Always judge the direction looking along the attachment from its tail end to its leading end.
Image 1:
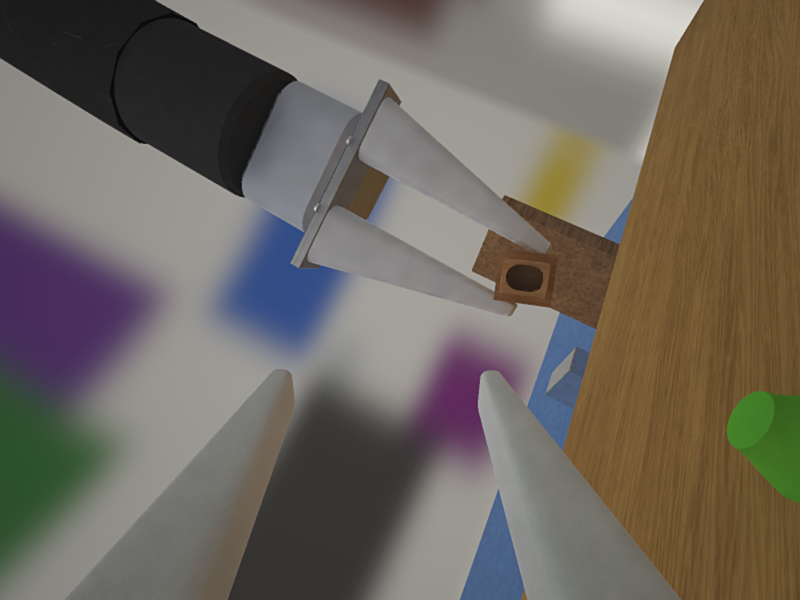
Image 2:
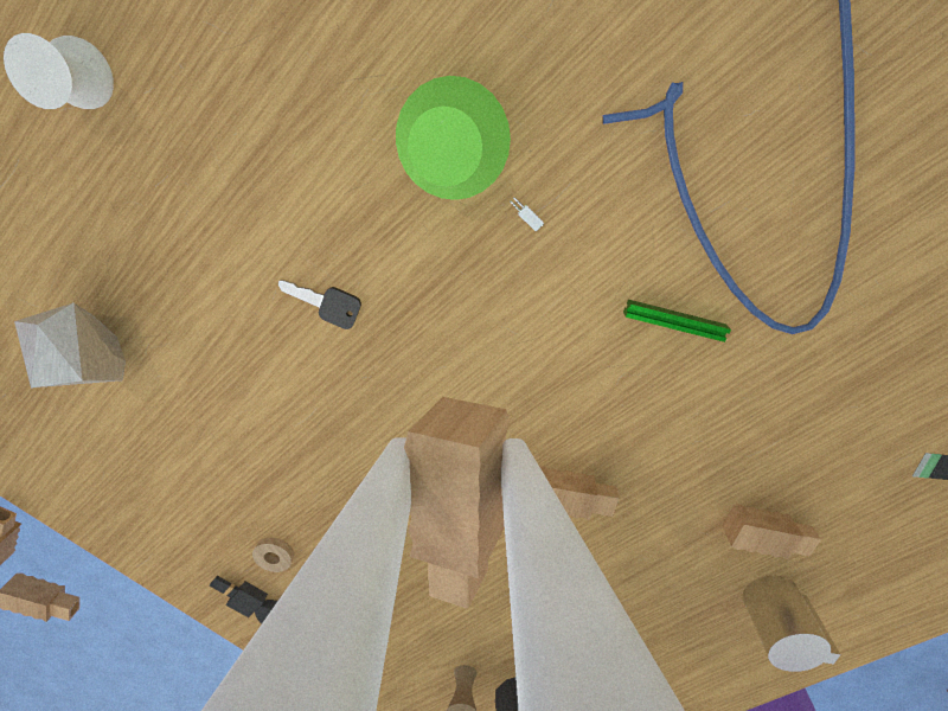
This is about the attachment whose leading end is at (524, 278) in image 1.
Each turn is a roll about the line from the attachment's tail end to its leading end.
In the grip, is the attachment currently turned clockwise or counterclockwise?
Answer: Clockwise
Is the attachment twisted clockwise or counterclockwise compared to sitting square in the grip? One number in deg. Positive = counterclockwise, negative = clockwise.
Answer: -22
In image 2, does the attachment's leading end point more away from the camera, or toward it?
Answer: Away
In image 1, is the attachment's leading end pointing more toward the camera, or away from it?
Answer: Toward
